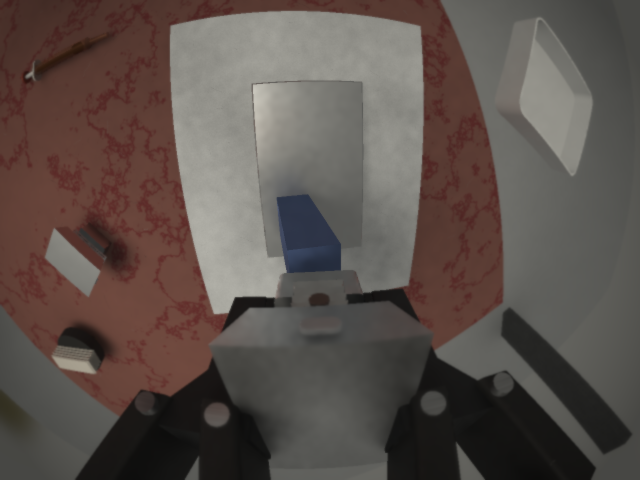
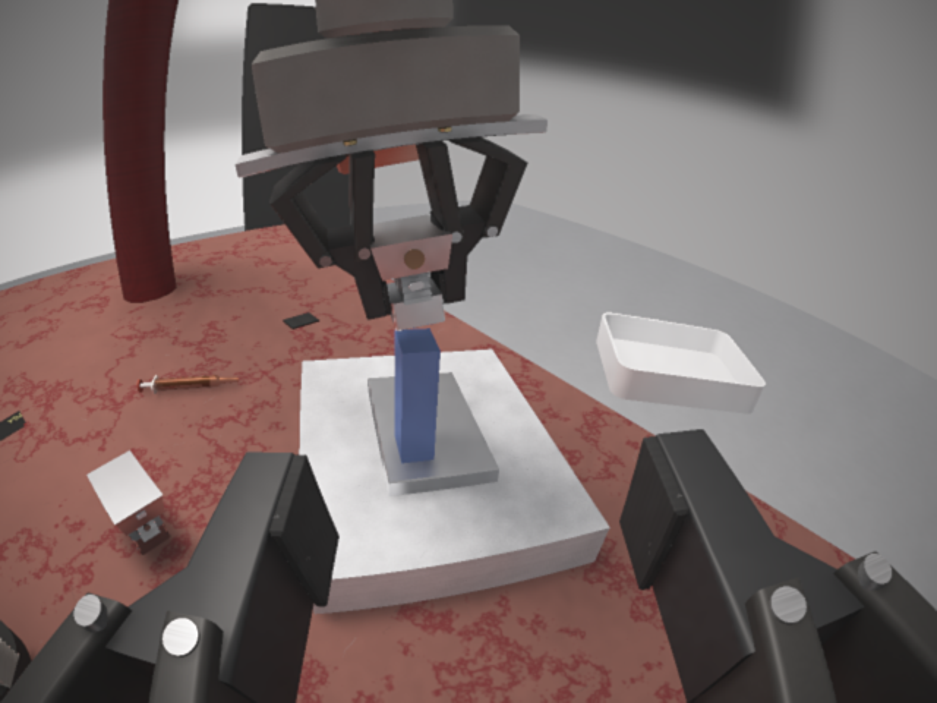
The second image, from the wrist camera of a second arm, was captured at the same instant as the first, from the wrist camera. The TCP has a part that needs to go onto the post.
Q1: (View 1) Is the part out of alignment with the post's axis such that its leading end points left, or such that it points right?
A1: Right
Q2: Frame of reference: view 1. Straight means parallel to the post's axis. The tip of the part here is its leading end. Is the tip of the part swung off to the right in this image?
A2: Yes.
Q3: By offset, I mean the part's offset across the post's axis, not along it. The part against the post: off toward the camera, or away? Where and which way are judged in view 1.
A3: away
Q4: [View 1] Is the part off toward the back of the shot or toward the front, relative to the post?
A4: Toward the back
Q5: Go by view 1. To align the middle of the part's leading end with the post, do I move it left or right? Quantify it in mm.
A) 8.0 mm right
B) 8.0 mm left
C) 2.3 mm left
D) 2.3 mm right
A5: D
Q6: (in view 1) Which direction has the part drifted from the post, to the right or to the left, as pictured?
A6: It has drifted to the left.
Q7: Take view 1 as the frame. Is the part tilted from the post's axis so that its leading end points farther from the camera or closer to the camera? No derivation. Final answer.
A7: Farther
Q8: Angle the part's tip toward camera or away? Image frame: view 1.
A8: toward
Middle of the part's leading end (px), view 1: (319, 311)
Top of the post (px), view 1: (316, 278)
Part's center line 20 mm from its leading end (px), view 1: (322, 359)
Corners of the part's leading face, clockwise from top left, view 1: (278, 272), (356, 268), (354, 341), (288, 345)
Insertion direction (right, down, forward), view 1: [-0.20, -0.41, 0.89]
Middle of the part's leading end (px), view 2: (415, 314)
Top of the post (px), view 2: (416, 340)
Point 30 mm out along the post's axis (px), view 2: (419, 279)
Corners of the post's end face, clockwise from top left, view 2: (394, 330), (430, 328), (440, 351), (402, 353)
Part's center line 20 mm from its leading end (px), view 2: (409, 272)
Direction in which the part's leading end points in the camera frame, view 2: [0.08, 0.88, 0.47]
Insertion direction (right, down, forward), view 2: [-0.10, 0.87, 0.48]
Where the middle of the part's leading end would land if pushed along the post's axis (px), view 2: (414, 343)
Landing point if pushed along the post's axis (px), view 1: (311, 285)
